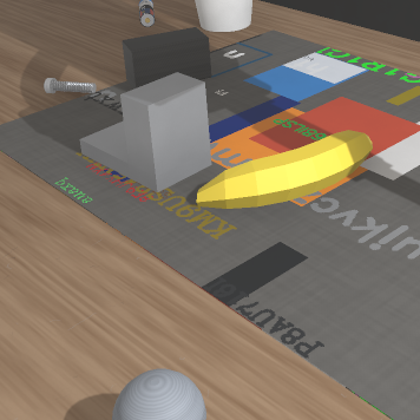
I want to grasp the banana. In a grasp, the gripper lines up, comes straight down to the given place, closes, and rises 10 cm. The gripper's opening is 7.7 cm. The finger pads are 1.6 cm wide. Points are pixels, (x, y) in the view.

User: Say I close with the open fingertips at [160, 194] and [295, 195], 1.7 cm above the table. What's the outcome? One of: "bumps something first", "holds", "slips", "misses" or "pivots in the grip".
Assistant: misses
